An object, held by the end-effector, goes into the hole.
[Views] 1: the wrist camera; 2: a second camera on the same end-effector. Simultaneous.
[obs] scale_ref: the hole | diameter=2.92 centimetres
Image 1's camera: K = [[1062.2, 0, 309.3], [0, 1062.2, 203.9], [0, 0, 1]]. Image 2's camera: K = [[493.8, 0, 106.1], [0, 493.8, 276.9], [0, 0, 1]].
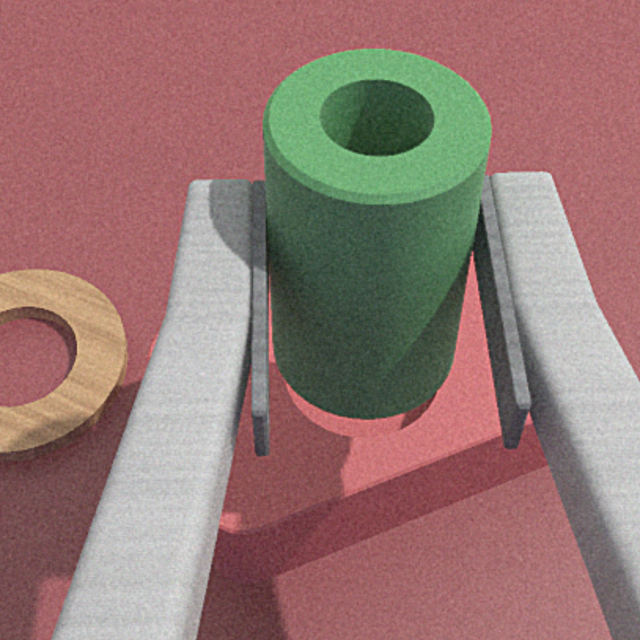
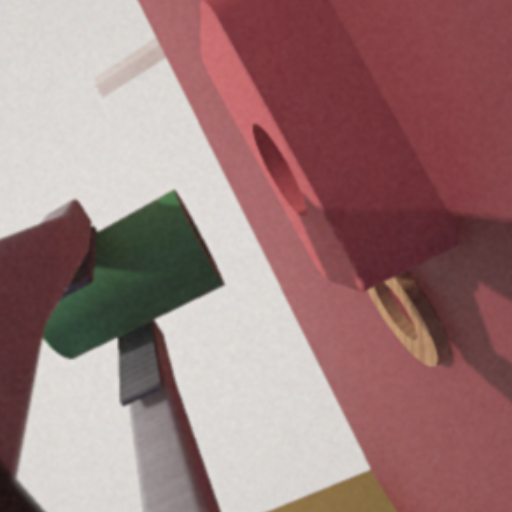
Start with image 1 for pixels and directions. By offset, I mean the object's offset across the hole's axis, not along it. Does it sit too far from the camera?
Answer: No.
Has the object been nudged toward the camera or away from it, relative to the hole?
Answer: Toward it
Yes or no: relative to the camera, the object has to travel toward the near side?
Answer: No
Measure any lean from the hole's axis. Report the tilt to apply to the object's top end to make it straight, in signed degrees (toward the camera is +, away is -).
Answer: +3.0°
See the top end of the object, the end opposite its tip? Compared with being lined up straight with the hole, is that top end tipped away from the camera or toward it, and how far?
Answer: Away from the camera, 3.0 degrees.
